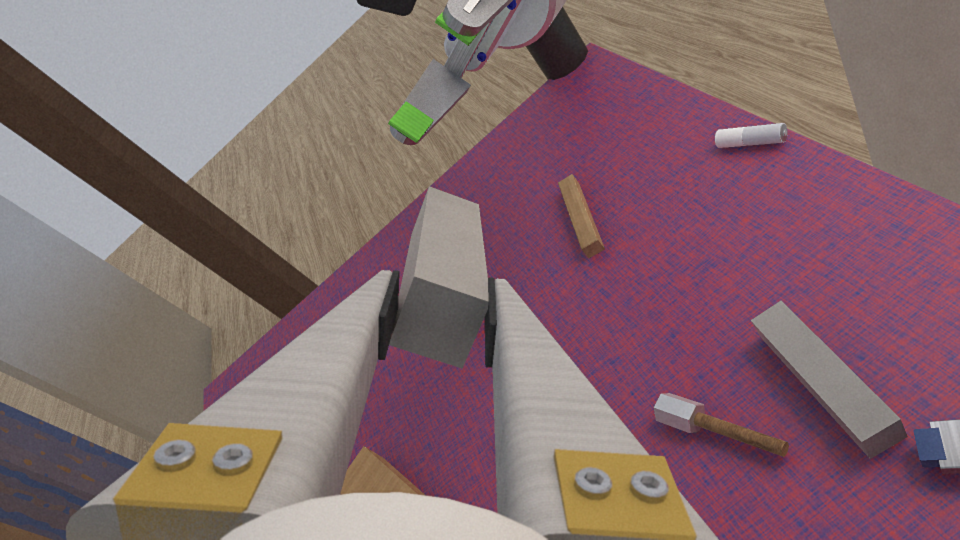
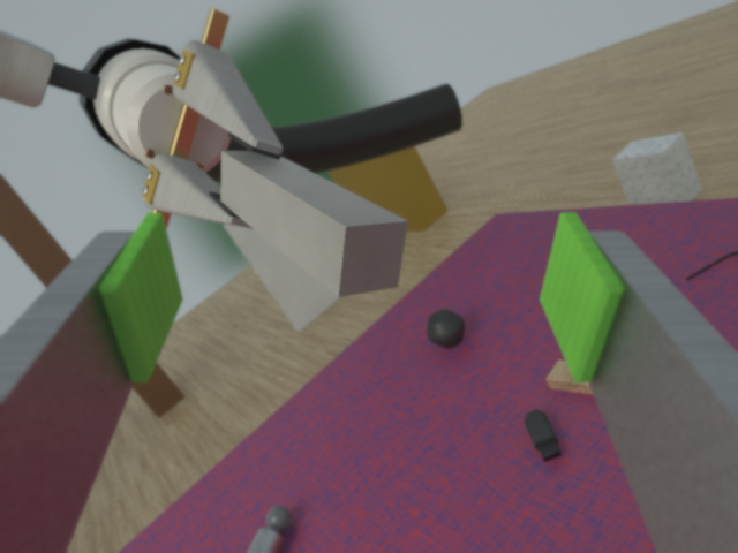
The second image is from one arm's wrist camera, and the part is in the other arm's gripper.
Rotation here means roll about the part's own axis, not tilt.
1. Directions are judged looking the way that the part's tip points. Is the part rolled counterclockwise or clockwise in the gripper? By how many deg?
Clockwise, 17 degrees

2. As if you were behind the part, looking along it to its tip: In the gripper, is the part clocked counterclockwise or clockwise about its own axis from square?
Clockwise

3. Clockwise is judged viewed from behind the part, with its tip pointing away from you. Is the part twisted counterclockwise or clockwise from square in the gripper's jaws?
Clockwise
